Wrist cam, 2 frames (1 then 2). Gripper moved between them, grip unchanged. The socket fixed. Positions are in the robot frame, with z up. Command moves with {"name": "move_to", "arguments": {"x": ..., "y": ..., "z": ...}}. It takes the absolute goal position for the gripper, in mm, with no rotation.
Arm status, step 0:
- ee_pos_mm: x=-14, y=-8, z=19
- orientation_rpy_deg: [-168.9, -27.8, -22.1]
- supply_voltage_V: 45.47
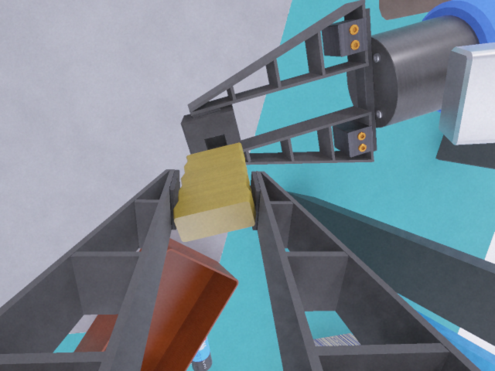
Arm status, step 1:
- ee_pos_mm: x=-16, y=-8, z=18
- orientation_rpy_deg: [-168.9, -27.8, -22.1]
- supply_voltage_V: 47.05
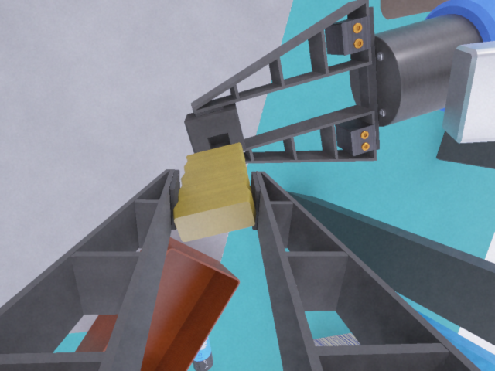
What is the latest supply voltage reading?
47.05 V
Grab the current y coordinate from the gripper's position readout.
-8 mm
